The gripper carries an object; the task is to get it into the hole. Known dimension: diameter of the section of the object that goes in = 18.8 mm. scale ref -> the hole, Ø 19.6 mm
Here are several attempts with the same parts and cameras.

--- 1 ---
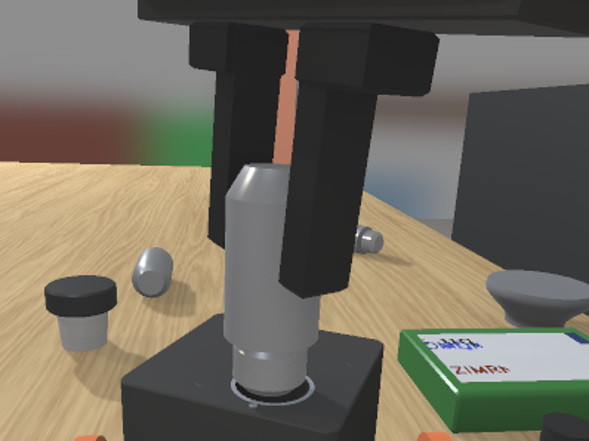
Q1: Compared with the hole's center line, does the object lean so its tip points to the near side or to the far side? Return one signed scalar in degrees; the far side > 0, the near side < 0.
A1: 0

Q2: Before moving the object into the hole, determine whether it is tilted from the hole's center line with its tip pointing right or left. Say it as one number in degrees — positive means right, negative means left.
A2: 0

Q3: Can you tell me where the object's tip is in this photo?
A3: (268, 384)

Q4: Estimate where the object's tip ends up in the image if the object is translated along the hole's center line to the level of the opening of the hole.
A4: (268, 389)

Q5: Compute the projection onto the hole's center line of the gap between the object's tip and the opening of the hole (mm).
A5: 1.3

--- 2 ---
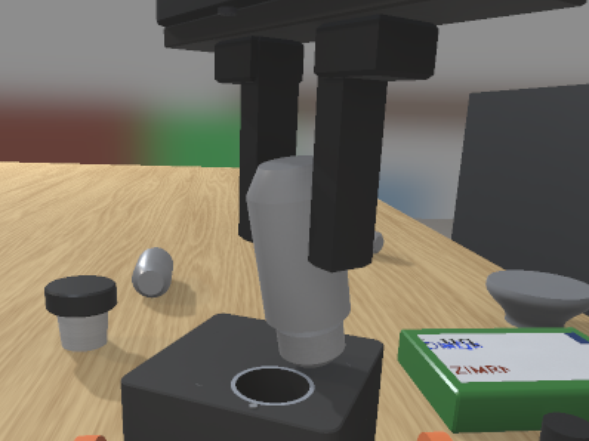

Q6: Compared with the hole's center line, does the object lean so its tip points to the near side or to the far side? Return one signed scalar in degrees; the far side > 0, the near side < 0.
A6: 7

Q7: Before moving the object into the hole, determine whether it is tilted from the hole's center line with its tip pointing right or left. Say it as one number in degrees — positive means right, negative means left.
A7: 9

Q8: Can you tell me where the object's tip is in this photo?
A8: (313, 355)

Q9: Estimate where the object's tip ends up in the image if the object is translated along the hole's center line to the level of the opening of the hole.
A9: (312, 363)

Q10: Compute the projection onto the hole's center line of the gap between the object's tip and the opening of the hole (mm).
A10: 2.6

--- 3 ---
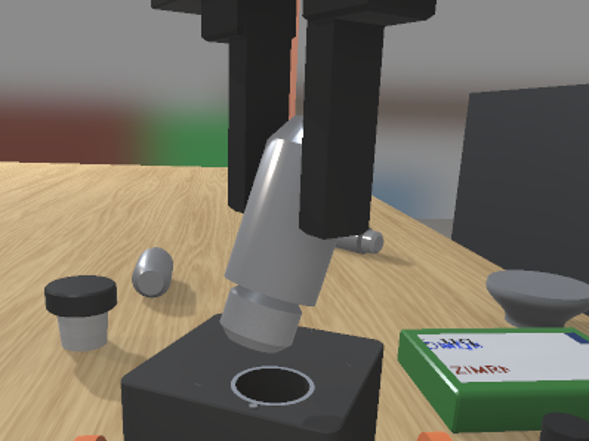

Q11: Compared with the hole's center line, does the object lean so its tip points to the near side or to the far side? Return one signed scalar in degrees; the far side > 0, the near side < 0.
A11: -11

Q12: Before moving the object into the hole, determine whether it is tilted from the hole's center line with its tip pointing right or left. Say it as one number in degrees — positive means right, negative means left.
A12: -16

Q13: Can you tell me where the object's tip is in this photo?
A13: (252, 342)

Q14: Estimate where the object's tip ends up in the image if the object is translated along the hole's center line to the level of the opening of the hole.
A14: (251, 391)

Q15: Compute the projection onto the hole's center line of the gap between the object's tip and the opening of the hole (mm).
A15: 13.3

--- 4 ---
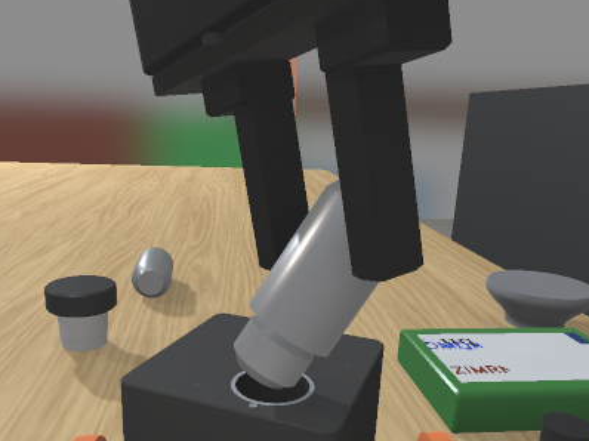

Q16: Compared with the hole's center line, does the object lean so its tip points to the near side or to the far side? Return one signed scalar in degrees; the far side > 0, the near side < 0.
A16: -5

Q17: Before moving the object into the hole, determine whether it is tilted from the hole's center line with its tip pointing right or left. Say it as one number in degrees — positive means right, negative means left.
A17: -31

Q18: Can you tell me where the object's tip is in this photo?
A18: (259, 372)

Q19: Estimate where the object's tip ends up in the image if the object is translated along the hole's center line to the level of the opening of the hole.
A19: (258, 389)

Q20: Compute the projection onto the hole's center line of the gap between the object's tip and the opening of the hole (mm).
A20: 4.8

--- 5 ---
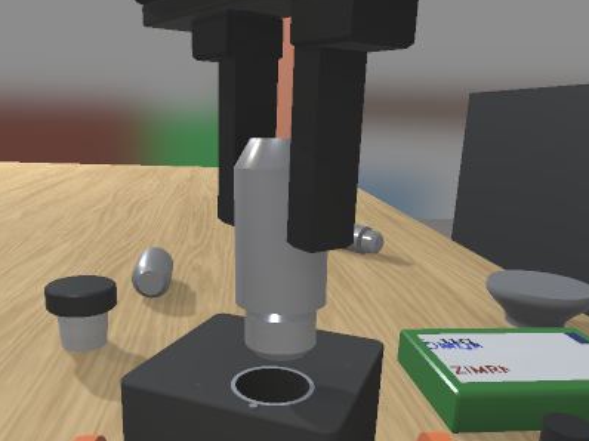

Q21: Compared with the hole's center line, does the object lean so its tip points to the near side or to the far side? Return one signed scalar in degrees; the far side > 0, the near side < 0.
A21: -3

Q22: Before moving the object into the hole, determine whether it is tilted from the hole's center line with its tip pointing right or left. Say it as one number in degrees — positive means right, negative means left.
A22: 2

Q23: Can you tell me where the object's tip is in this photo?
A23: (280, 351)

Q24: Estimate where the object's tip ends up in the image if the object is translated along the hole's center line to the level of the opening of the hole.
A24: (279, 376)

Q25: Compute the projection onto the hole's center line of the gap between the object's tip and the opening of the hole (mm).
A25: 7.3

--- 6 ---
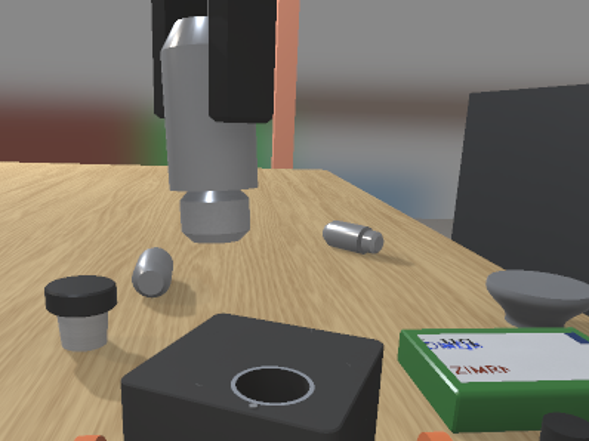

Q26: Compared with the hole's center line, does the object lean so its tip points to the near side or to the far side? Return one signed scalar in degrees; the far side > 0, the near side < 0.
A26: -4

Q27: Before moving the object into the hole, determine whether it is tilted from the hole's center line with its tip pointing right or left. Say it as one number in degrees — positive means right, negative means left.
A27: 3

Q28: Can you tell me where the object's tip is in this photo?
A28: (216, 240)

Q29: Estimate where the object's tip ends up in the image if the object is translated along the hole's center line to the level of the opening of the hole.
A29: (216, 355)

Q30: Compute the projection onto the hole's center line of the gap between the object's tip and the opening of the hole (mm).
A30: 34.6

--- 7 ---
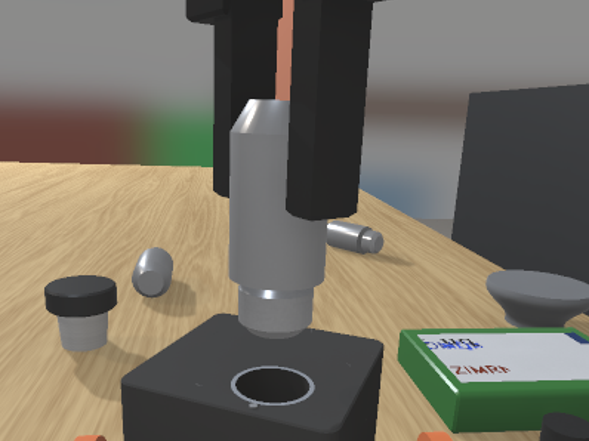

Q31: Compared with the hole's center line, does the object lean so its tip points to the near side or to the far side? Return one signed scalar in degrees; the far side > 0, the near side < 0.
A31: 0

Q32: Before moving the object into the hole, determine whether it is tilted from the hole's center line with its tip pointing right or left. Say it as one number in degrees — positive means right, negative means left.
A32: 0

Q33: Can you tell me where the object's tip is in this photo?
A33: (274, 328)

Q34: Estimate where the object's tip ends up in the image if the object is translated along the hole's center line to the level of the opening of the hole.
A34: (272, 384)

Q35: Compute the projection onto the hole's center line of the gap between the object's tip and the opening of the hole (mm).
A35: 15.7

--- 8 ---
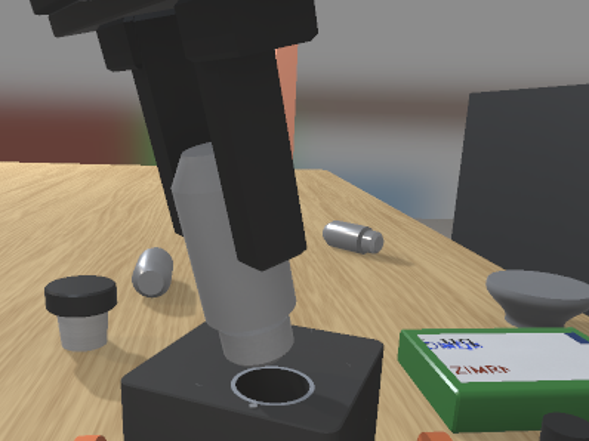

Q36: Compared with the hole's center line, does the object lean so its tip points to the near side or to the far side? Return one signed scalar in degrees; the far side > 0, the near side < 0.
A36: 8

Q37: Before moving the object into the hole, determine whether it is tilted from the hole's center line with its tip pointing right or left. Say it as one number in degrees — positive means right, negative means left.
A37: 12

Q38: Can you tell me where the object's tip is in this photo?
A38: (260, 353)

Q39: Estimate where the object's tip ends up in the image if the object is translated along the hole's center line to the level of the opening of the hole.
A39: (260, 377)

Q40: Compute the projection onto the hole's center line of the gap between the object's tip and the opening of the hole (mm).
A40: 7.1
